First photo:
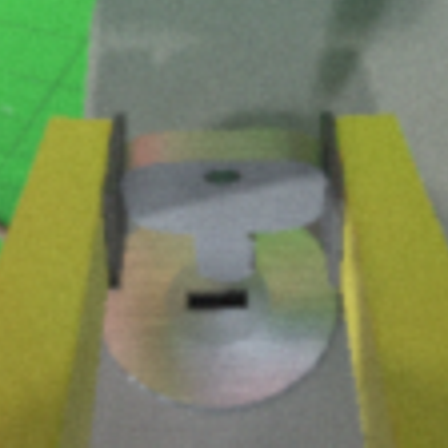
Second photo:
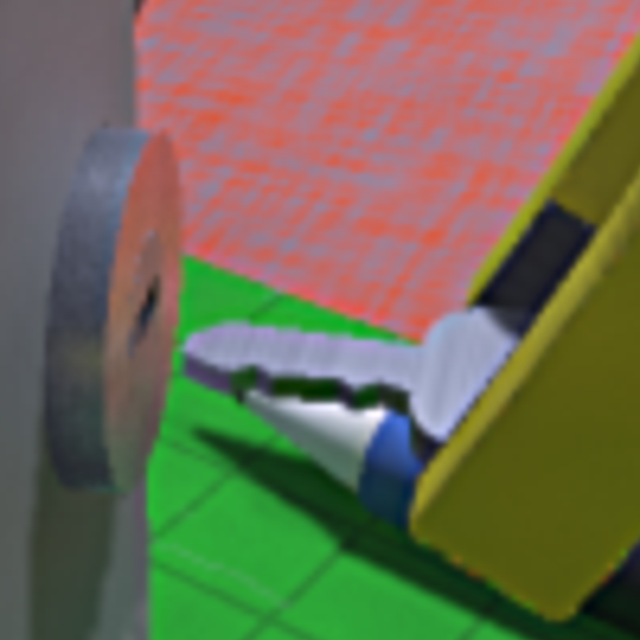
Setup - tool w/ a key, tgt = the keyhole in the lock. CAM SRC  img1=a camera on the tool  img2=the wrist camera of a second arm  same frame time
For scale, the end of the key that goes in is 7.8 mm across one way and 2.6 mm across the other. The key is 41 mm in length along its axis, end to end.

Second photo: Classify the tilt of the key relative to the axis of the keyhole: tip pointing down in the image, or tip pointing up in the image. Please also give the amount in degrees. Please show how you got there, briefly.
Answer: Tip at (185, 355)
20 mm back along its center line: (415, 384)
If it were straight, that would be at (416, 377)
The difference has a component of 7.3 px down in the image
At about 12.03 px/mm, that's 7.3 / 12.03 = 0.6 mm
Its back end leans asin(0.6 / 20) = 2° that way, so its tip points up in the image
Answer: 2° up
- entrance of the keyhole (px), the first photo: (217, 300)
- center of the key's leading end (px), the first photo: (230, 272)
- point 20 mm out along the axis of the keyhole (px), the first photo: (203, 253)
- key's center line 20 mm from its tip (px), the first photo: (226, 219)
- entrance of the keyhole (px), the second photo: (147, 310)
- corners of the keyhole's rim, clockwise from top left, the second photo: (156, 271), (157, 300), (137, 350), (136, 320)
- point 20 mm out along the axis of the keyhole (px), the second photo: (376, 330)
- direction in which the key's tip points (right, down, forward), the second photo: [-0.98, -0.09, 0.20]
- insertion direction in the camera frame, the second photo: [-0.99, -0.07, 0.15]
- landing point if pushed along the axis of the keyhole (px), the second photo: (142, 351)
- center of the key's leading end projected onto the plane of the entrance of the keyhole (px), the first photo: (232, 280)

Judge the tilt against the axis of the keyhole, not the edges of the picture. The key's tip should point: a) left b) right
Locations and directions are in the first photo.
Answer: b

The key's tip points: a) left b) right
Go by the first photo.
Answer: a
